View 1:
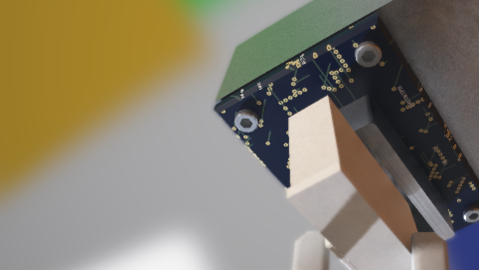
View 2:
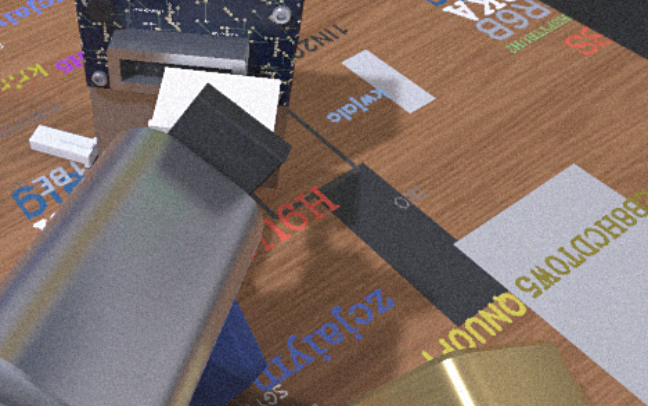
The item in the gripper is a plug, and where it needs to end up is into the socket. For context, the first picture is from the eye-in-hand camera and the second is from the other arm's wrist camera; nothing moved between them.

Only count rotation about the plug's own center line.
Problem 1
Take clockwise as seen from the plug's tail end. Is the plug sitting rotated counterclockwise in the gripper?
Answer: yes
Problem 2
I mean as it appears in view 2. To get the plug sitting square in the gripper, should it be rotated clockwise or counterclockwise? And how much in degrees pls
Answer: clockwise, 29 deg
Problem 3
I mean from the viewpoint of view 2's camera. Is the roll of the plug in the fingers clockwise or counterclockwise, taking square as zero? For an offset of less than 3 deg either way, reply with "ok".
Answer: counterclockwise
